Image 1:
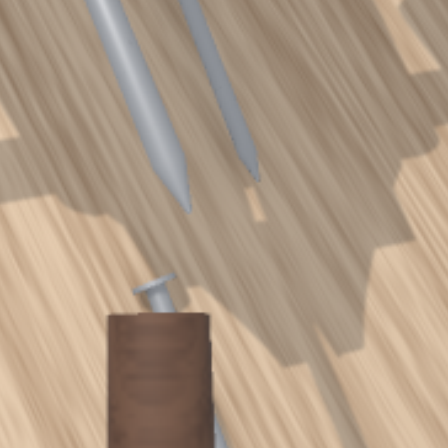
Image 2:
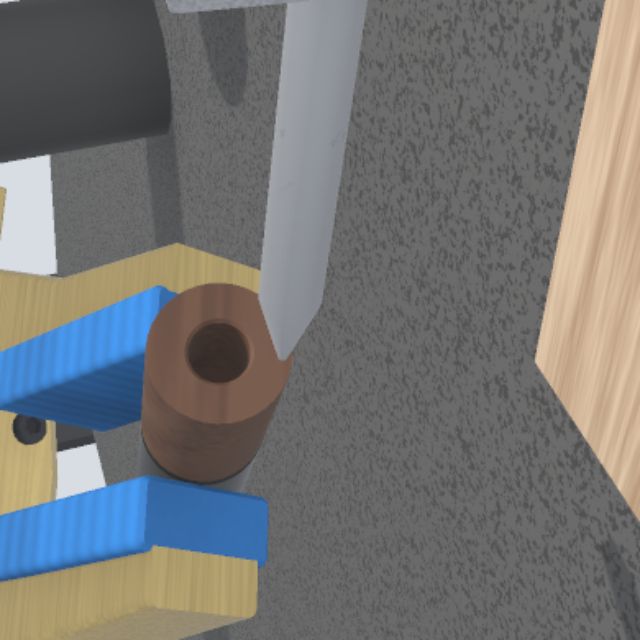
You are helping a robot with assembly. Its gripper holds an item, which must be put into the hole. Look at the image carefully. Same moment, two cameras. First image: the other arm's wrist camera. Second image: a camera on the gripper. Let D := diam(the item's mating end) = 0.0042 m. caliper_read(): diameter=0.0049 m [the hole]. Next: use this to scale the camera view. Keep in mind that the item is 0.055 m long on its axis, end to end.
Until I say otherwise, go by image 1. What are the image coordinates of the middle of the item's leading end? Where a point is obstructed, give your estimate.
[189, 213]
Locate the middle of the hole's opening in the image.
[158, 314]
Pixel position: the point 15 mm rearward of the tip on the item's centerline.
[142, 97]
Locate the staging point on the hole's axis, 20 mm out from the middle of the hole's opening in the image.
[154, 134]
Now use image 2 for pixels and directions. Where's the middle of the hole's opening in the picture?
[219, 351]
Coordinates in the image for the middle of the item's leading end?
[282, 356]
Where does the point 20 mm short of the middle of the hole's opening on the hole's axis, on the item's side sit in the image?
[241, 255]
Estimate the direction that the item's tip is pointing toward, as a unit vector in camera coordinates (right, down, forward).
[-0.11, 0.73, 0.68]
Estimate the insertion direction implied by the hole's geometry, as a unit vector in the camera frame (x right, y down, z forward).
[-0.16, 0.43, 0.89]
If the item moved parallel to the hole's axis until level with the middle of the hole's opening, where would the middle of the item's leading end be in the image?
[265, 401]
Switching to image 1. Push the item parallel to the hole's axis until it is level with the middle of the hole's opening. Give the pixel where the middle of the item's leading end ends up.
[193, 315]
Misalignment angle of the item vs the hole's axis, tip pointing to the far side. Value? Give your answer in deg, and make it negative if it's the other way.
+1
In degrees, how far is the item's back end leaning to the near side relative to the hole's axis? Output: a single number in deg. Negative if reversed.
+1
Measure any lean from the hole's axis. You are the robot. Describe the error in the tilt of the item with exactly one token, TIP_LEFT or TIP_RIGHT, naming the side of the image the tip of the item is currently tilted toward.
TIP_RIGHT
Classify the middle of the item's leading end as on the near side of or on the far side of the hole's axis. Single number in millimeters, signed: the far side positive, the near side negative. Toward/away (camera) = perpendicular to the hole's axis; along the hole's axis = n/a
+3.6
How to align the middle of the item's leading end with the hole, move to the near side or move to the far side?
Near side
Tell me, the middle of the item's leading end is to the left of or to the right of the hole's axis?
Right
